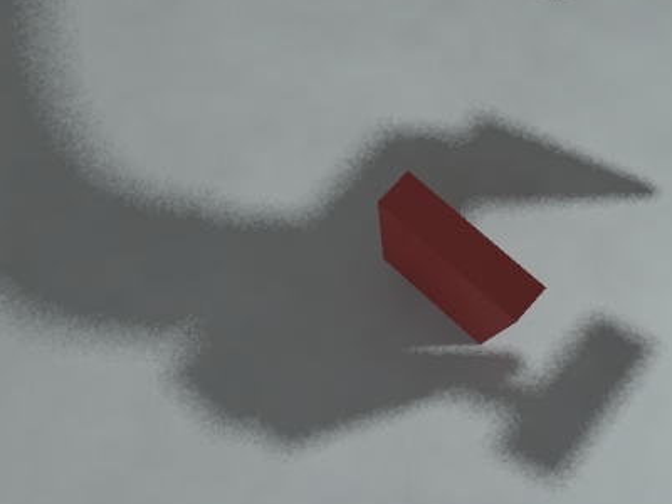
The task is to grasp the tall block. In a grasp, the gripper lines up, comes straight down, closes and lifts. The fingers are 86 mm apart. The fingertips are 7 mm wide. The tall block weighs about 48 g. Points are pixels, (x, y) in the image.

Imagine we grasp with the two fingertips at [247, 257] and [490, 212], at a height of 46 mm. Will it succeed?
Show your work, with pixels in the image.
Way in: clear.
The fingers overlap it by 24 mm from their tips.
They only catch its edge, so the first finger pushes it aside.
Answer: No
